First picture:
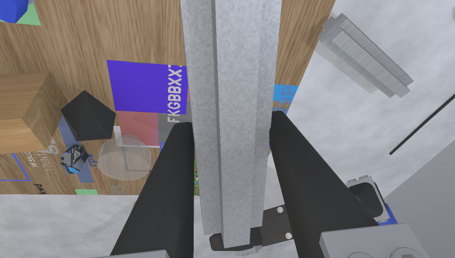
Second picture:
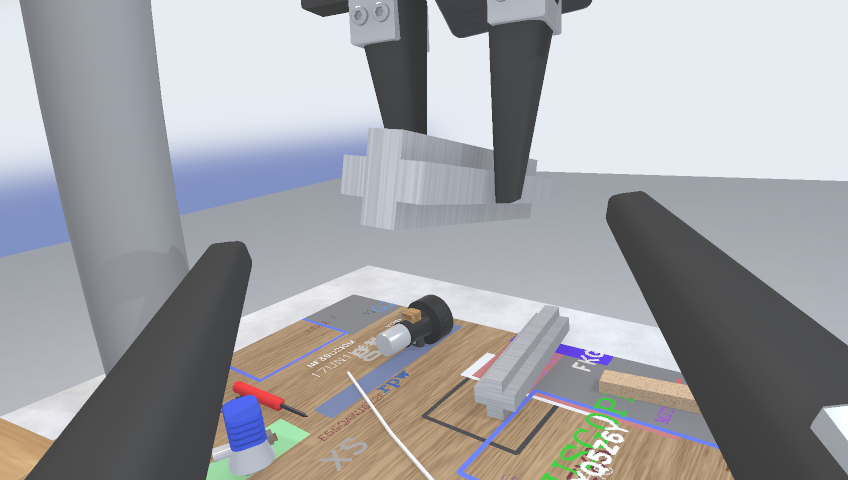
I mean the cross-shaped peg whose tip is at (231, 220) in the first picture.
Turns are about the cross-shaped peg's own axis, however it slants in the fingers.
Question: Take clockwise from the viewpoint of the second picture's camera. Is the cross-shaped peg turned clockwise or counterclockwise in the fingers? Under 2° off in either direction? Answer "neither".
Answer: clockwise

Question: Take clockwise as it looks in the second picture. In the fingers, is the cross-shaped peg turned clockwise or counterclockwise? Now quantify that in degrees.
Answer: 7° clockwise

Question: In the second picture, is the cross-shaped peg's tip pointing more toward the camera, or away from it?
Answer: toward

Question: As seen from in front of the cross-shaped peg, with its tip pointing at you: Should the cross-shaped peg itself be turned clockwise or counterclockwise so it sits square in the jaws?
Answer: counterclockwise
